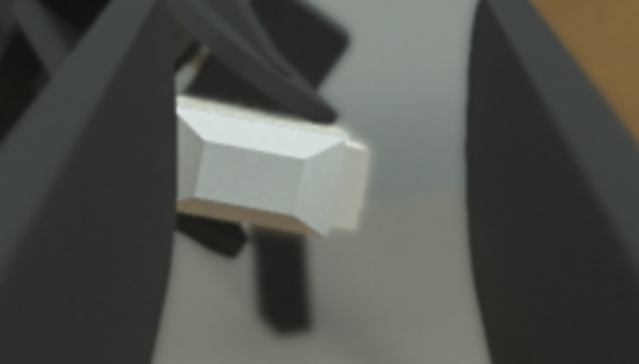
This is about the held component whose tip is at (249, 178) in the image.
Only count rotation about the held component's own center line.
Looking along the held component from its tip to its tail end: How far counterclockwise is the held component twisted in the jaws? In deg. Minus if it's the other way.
+25
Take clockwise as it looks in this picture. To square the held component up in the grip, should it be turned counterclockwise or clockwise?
Clockwise
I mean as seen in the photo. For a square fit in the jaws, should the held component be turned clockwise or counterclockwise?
Clockwise
